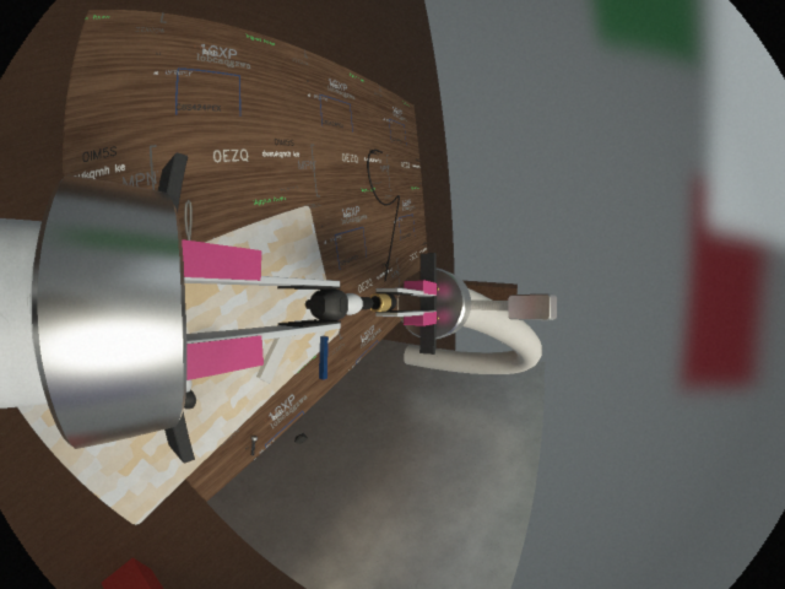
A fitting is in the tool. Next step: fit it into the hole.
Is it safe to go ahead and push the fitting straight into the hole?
Yes. It's lined up and straight, so guide it straight in.
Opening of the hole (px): (375, 302)
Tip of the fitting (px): (368, 303)
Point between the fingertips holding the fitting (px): (327, 304)
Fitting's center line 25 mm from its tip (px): (348, 303)
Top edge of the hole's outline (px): (374, 296)
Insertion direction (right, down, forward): [0.46, 0.00, 0.89]
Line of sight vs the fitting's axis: 32°
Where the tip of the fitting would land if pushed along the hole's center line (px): (375, 302)
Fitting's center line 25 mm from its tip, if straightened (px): (348, 303)
